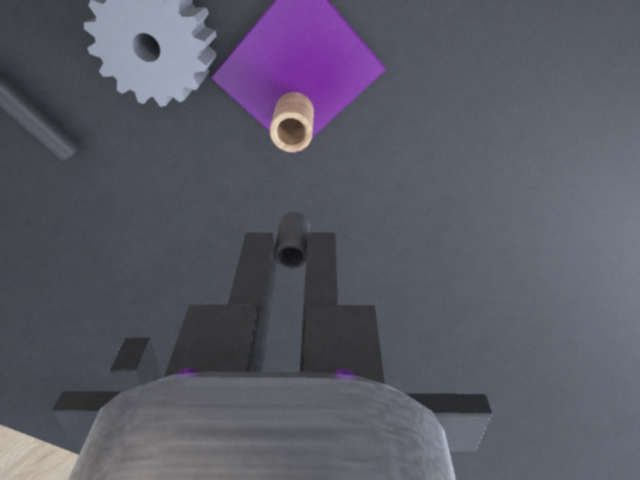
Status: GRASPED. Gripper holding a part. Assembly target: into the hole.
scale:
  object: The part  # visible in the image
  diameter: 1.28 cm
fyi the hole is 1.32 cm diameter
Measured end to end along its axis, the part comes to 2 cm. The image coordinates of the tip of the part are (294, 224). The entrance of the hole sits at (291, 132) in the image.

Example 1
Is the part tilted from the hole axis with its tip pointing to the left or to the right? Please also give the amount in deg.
0 deg
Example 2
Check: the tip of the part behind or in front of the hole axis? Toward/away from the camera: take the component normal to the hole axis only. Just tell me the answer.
Behind
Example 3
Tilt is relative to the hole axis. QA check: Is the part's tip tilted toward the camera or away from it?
The tip is tilted 3° toward the camera.
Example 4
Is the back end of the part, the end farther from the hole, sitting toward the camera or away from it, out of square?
Away from it
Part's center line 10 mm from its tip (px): (292, 240)
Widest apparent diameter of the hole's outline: 29 px
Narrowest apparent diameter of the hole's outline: 27 px
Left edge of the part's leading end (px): (278, 222)
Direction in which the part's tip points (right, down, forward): [0.02, -0.65, 0.76]
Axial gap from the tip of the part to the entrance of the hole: 39.6 mm
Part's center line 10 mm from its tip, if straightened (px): (292, 239)
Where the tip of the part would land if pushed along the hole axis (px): (299, 177)
